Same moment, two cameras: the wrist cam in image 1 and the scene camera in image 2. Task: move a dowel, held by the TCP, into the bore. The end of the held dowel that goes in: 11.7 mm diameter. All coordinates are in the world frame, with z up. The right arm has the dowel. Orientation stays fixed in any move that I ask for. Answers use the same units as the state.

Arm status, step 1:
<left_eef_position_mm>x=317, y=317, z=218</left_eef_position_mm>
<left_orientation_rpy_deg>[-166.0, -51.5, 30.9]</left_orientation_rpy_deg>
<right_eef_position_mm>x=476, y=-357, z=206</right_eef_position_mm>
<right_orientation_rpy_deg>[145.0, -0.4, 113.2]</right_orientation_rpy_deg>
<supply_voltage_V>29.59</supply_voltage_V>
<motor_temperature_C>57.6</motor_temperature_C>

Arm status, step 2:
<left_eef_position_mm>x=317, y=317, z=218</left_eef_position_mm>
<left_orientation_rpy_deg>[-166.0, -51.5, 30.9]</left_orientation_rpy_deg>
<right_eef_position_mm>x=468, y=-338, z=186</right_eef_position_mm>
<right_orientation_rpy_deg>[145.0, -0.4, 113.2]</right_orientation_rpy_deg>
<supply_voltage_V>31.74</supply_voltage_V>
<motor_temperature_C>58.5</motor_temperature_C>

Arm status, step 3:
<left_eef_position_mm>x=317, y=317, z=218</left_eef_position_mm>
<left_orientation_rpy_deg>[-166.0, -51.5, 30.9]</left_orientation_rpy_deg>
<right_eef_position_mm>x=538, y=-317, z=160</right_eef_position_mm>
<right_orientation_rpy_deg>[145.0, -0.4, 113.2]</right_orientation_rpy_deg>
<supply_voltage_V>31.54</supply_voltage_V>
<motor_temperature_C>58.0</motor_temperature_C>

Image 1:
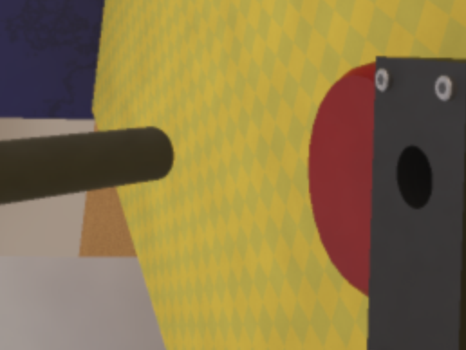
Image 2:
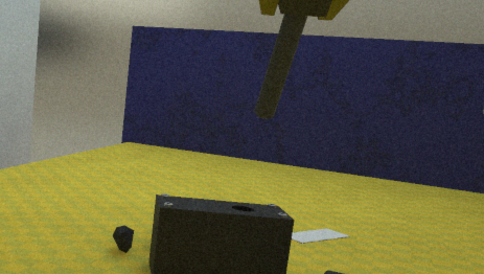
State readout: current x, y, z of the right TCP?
x=538, y=-317, z=160
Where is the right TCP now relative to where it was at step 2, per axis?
x=70, y=21, z=-26
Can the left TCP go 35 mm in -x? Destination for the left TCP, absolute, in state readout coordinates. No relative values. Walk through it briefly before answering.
Now at x=317, y=317, z=218
Move by x=-35, y=0, z=0
x: 317 - 35 = 282
y: 317 + 0 = 317
z: 218 + 0 = 218
=> x=282, y=317, z=218
